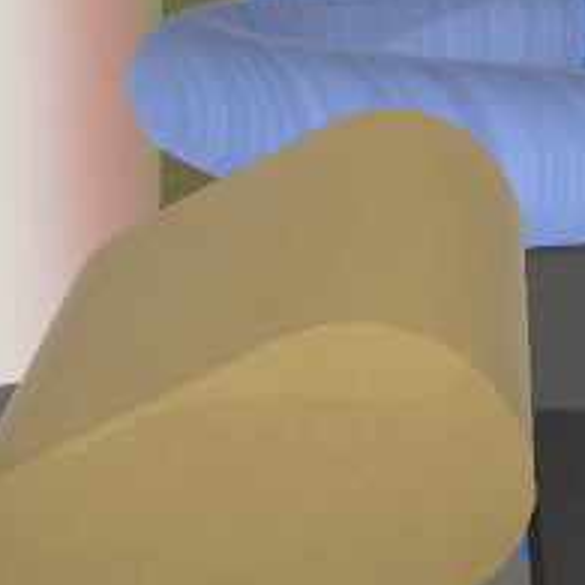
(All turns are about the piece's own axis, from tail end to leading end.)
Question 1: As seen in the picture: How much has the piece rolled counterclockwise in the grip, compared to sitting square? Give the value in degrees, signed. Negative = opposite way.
30
